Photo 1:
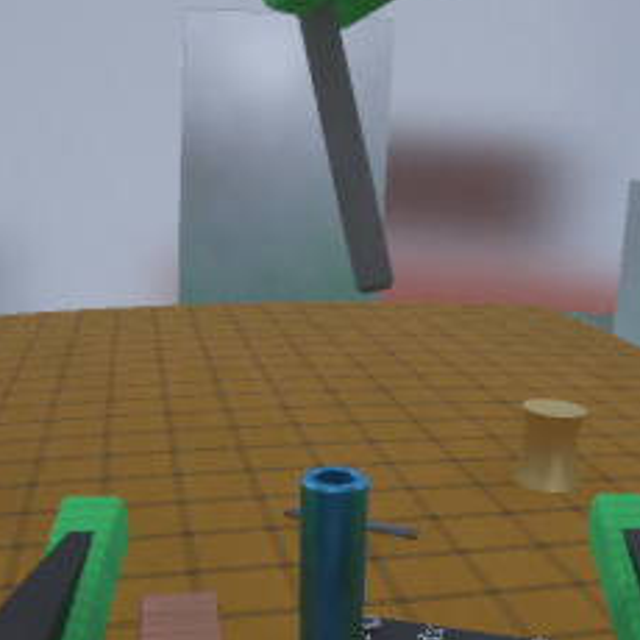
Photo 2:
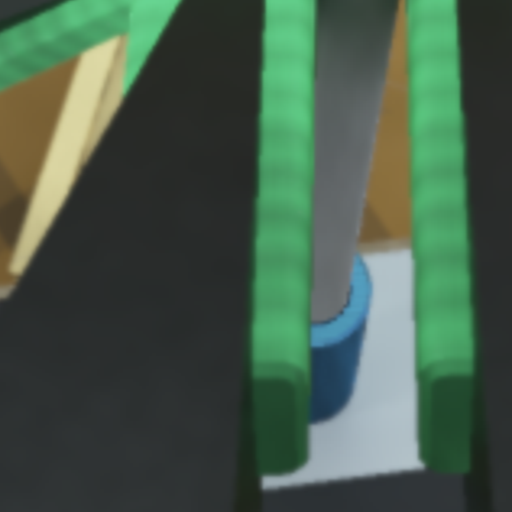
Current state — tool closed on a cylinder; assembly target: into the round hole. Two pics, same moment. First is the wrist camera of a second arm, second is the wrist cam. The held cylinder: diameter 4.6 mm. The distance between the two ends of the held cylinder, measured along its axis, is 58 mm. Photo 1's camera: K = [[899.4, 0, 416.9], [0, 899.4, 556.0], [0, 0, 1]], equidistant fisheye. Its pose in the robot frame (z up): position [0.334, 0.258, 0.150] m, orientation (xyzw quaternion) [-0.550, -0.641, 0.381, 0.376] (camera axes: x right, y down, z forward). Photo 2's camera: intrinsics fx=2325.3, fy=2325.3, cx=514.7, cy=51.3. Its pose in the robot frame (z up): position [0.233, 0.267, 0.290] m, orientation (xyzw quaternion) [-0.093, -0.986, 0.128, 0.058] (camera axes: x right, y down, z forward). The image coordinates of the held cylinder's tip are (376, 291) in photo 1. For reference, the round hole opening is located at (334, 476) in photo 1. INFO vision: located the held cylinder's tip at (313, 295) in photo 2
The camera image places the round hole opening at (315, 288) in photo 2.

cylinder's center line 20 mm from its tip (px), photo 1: (342, 131)
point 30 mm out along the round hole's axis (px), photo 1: (343, 243)
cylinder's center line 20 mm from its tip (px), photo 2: (334, 148)
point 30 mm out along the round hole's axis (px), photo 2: (318, 213)
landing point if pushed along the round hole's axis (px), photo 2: (311, 347)
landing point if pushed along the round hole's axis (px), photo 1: (367, 483)
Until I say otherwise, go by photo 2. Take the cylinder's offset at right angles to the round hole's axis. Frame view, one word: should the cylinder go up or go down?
up
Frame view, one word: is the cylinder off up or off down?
down
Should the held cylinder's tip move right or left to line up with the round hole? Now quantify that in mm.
0.2 mm right
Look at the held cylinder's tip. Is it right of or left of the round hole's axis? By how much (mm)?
0.2 mm left
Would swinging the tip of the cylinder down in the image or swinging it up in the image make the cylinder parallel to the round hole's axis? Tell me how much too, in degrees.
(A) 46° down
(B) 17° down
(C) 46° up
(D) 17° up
D
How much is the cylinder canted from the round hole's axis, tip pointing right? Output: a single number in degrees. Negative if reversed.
-3
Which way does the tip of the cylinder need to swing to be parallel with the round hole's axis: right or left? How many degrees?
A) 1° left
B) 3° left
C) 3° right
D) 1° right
C
